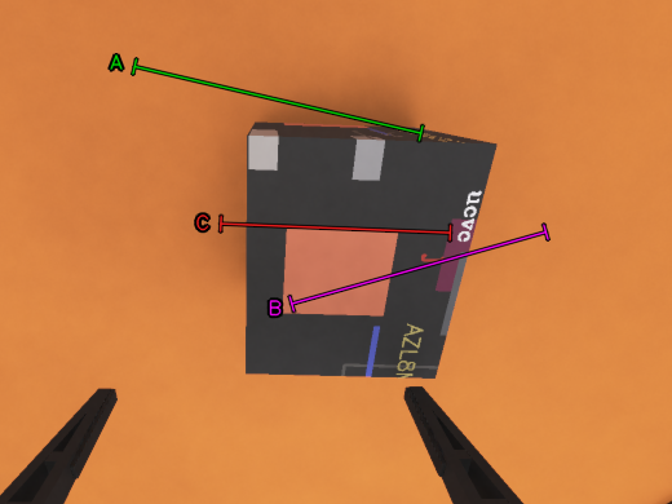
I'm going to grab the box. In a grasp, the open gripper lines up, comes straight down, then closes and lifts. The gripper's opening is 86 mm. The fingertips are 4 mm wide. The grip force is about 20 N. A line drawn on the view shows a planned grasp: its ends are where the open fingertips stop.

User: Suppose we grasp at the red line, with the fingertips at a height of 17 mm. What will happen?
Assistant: It's held firmly, and lifts cleanly.
